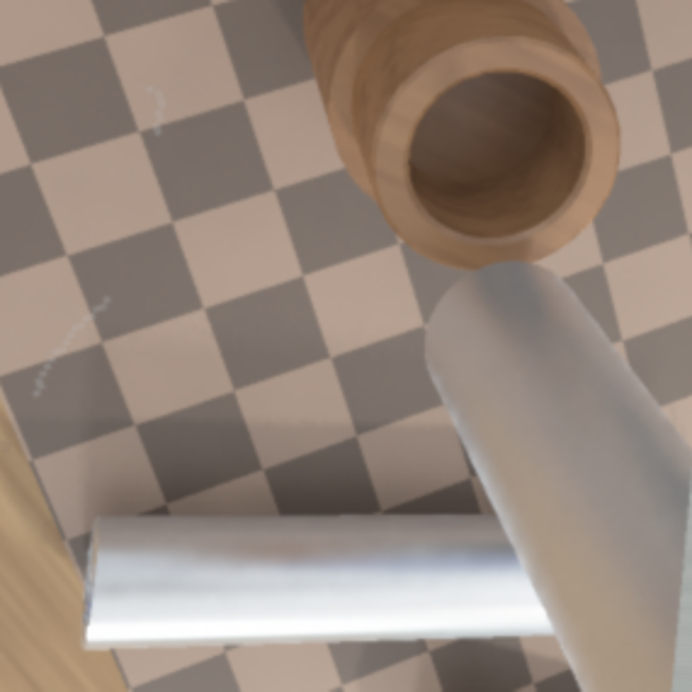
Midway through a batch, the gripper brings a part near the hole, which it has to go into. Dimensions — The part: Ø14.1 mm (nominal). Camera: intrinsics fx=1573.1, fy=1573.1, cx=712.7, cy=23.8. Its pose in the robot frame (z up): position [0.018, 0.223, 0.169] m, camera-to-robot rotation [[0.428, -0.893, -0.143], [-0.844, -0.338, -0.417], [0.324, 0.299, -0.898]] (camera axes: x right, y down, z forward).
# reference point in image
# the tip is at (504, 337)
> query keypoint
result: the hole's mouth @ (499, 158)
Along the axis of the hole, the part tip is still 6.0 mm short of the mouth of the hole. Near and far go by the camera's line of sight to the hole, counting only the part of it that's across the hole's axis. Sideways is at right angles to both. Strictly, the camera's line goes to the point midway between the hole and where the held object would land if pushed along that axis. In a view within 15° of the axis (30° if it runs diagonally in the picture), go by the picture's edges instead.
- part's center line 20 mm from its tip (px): (570, 445)
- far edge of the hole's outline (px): (533, 230)
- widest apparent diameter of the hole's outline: 182 px
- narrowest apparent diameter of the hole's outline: 161 px
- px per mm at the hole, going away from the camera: 10.3
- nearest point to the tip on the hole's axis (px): (514, 184)
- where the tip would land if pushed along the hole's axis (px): (491, 305)
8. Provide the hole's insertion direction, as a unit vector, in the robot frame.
[0.00, 0.00, -1.00]
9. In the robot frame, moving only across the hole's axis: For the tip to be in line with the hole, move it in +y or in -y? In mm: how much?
5 mm +y
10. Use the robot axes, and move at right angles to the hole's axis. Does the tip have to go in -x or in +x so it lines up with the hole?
+x
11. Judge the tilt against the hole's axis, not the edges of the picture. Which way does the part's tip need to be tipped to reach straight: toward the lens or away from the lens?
Toward the lens, by 3°.
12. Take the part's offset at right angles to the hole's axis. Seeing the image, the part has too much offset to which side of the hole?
The left
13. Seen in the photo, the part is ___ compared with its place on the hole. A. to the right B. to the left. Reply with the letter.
B
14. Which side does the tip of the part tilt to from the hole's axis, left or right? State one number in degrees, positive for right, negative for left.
-4
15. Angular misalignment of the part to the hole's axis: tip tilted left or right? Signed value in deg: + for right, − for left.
-4
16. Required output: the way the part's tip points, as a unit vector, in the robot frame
[-0.08, 0.01, -1.00]
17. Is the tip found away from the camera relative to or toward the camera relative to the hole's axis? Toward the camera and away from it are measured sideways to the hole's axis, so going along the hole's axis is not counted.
away
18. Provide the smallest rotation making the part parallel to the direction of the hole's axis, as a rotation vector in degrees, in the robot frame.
[-1, -5, 0]
